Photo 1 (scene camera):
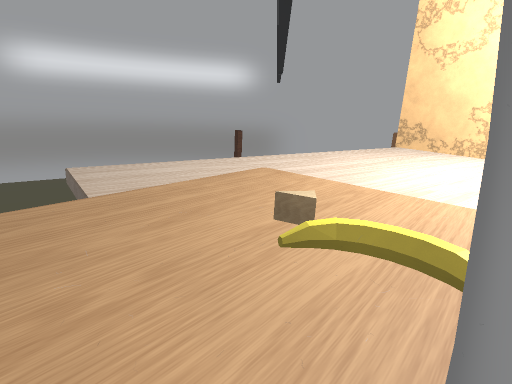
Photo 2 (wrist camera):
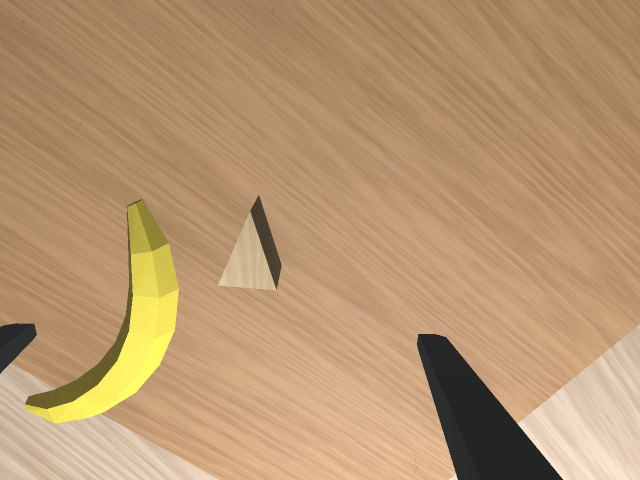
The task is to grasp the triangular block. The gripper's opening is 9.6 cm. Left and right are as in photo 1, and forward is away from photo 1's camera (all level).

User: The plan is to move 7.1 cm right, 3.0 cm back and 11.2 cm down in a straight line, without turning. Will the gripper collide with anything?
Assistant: No
